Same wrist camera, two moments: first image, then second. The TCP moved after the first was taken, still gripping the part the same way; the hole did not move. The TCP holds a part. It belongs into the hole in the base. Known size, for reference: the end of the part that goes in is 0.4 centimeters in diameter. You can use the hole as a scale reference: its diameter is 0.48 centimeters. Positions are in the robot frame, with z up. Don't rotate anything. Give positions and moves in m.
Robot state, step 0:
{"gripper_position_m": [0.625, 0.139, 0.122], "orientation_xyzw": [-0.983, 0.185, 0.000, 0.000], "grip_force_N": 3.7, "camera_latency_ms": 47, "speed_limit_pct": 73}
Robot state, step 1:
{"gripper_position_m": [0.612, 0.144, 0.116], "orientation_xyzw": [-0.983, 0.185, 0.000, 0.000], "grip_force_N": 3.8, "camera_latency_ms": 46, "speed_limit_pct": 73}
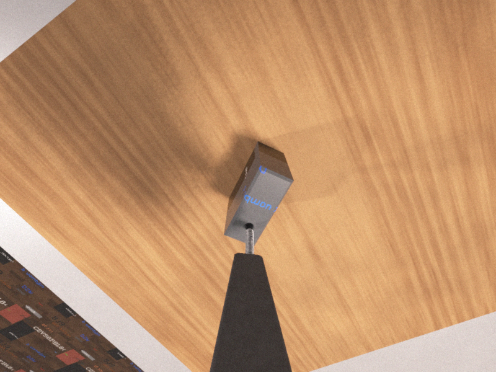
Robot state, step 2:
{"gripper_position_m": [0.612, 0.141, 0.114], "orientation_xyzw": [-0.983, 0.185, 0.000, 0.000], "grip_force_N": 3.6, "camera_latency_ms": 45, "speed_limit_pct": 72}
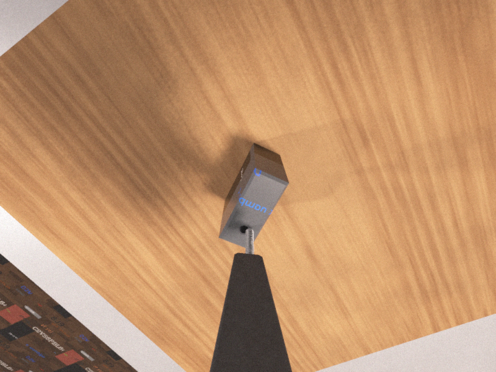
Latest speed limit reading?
72%
